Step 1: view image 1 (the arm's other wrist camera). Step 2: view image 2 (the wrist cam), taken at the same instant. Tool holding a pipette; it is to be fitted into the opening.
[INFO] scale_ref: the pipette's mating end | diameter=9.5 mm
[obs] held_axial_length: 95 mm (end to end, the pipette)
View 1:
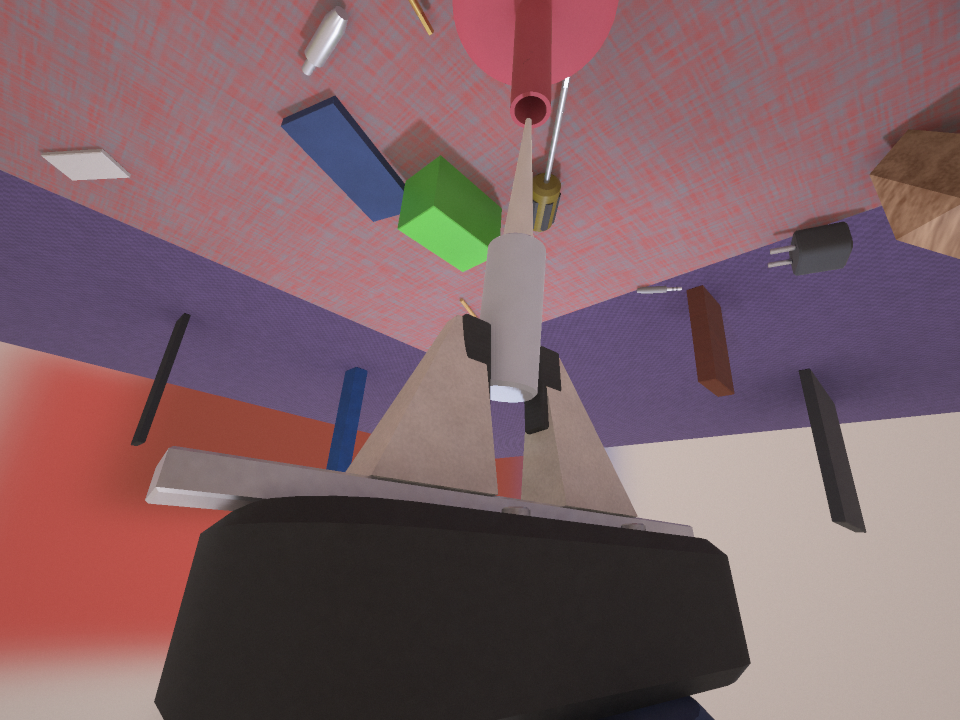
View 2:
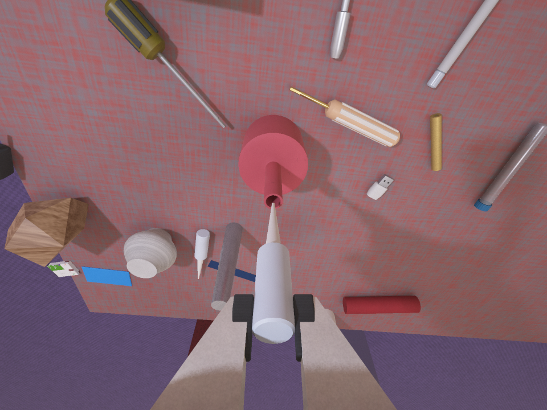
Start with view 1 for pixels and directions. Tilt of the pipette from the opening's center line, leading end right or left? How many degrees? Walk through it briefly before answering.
Leading end at (528, 120)
50 mm back along its center line: (517, 248)
If it were straight, that would be at (524, 244)
The difference has a component of 6.9 px left
At about 3.45 px/mm, that's 6.9 / 3.45 = 2.0 mm
Its back end leans asin(2.0 / 50) = 2° that way, so its leading end points right
Answer: right, 2 degrees
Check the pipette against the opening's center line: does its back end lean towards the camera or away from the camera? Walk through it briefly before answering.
If it were straight, the pipette would be seen about 39° from end-on
It's seen about 41° from end-on
Its back end leans 41 - 39 = 2° away from the camera, so its leading end points towards the camera
Answer: away
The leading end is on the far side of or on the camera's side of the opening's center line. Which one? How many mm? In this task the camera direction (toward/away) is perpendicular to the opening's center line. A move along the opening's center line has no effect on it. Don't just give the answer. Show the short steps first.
View 1: leading end at (528, 120), opening at (530, 110)
View 2: leading end at (273, 203), opening at (273, 201)
Let g be the gap along the axis, d the offset away from view 1's camera, and s the offset to the right in view 1
s ≈ -0.5 mm
In view 1 it looks 2.7 mm out along the axis: 0.62 g + 0.79 d = 2.7
In view 2 it looks 1.5 mm out along the axis: 0.57 g - 0.6 d + 0.56 s = 1.5
Solving: g = 3.7 mm, d = 0.5 mm
Answer: far side, 0.5 mm
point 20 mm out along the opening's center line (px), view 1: (528, 155)
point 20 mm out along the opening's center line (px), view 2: (273, 219)
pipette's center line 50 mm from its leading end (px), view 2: (273, 253)
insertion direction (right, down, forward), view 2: [0.00, -0.58, 0.81]
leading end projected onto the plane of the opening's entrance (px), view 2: (273, 200)
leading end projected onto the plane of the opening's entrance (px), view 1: (528, 112)
